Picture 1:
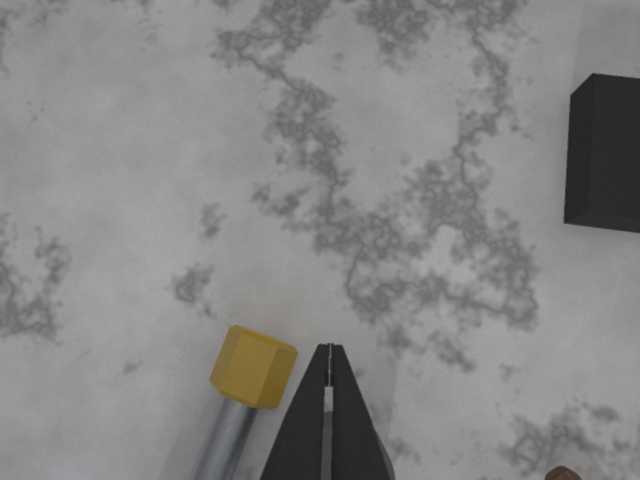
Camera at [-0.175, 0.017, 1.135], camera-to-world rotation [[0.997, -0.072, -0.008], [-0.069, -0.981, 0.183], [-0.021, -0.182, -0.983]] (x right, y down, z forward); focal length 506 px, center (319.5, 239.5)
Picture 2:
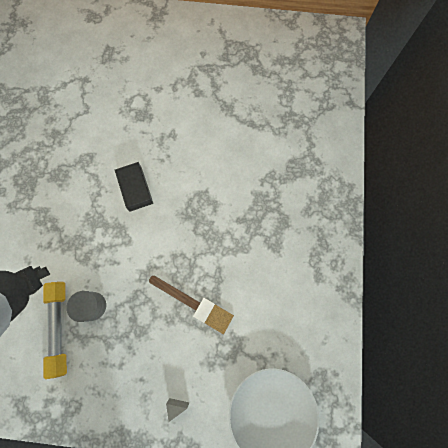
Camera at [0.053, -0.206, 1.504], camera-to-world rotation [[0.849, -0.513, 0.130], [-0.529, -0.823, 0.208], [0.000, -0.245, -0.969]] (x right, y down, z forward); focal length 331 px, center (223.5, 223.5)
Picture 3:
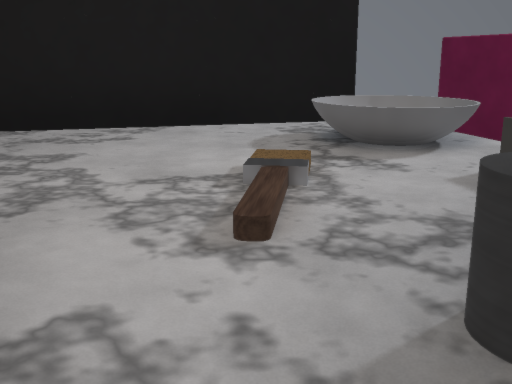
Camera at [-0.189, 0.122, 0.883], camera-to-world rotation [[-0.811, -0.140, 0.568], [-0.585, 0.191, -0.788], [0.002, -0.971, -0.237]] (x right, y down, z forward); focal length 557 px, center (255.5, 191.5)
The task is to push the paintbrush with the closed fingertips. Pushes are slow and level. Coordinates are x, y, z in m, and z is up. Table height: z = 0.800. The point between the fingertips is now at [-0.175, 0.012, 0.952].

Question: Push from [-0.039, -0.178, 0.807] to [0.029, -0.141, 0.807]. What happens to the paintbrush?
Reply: It slides, and turns clockwise by about 30° (seen from above).
